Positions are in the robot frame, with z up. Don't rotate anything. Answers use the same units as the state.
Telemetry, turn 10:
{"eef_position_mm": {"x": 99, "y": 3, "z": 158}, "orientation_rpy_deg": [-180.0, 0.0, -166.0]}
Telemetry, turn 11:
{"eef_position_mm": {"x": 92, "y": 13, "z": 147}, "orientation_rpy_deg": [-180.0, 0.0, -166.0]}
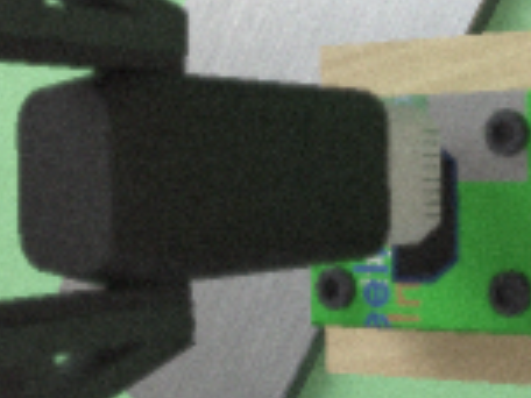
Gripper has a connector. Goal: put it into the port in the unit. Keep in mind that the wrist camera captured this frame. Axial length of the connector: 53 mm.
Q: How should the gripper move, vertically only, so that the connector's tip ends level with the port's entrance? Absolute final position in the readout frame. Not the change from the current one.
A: {"x": 92, "y": 13, "z": 142}
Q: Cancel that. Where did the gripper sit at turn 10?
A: {"x": 99, "y": 3, "z": 158}
